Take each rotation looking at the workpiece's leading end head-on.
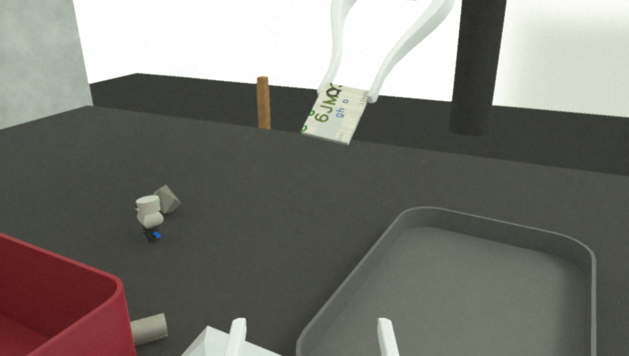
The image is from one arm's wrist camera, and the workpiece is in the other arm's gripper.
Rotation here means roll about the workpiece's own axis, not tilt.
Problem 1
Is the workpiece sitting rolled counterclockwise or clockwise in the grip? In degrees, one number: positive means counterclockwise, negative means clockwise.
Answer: -6.5

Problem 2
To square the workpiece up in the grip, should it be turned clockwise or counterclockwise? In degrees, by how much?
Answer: Counterclockwise, 6.5 degrees
